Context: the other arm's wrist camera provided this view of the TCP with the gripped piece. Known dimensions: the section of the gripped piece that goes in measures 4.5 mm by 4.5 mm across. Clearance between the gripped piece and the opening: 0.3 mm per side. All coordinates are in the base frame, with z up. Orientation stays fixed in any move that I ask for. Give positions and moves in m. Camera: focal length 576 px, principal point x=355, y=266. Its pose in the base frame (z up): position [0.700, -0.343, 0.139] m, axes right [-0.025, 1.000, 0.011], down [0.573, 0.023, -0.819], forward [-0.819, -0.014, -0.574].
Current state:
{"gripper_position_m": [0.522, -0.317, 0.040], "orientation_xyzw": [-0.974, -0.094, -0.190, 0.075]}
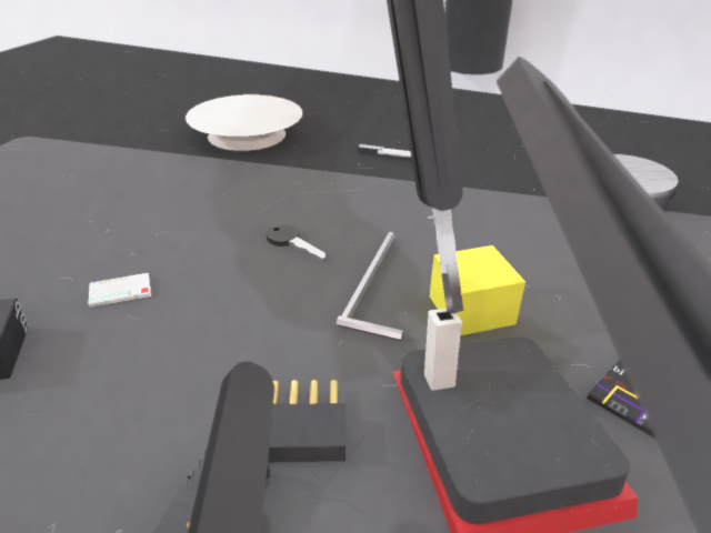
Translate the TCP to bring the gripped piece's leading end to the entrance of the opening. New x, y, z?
[0.523, -0.321, 0.039]
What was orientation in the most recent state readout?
[-0.974, -0.094, -0.190, 0.075]
